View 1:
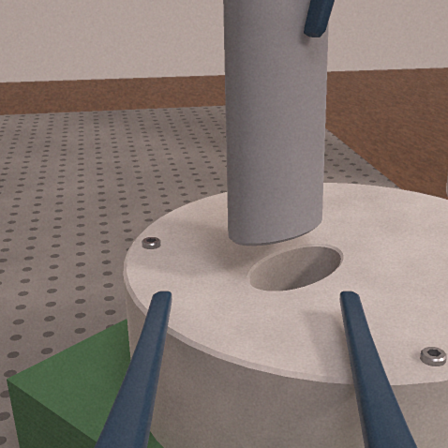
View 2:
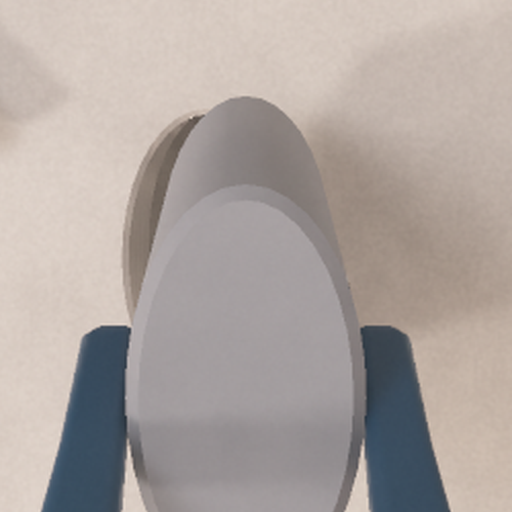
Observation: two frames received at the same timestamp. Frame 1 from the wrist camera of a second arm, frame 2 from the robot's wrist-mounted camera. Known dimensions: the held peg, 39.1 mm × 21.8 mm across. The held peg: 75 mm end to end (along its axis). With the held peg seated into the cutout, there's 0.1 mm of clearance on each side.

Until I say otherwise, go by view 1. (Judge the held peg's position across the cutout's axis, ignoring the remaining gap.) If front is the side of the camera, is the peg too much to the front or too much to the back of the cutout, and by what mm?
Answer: Too much to the back, 0.8 mm.
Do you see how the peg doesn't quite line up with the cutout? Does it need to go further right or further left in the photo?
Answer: It needs to go further right.
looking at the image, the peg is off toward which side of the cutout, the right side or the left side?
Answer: the left side
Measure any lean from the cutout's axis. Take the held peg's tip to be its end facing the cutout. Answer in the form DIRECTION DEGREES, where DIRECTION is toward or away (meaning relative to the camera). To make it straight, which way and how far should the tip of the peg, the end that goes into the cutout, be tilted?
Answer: away 5
